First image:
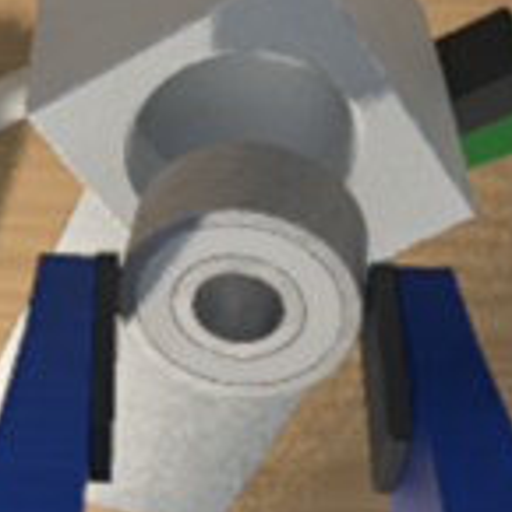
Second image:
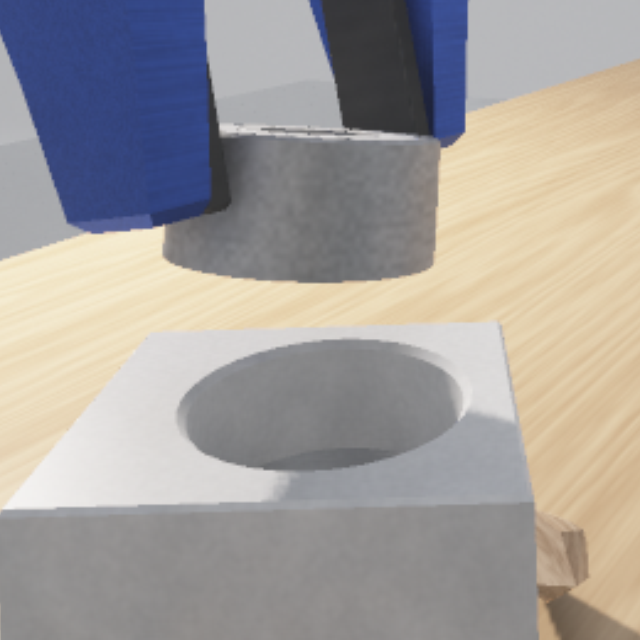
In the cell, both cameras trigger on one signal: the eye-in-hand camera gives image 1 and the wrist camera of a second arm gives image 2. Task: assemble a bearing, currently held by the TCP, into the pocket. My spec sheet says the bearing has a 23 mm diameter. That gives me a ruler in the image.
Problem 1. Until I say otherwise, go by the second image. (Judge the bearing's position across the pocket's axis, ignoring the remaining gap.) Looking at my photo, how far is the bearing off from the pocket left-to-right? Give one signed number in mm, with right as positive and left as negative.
-1.8 mm
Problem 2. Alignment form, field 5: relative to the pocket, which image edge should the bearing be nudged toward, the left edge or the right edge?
Right edge
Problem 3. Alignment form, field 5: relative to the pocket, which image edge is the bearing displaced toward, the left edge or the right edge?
Left edge
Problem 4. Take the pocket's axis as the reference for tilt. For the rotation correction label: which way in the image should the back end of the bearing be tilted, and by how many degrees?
Left, 6°
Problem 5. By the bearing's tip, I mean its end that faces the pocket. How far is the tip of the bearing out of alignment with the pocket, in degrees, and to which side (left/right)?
6 degrees, left
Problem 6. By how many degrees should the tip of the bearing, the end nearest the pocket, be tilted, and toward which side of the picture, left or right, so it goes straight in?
6° to the right
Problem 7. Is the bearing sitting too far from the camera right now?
Yes
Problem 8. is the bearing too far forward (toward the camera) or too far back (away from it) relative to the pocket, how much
too far back, 1.4 mm
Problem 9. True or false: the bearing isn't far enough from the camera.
False
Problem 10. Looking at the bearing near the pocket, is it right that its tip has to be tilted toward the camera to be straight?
No
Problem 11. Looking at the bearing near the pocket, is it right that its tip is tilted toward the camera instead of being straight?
Yes
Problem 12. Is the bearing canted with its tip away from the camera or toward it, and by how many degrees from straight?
Tip toward the camera, 6°
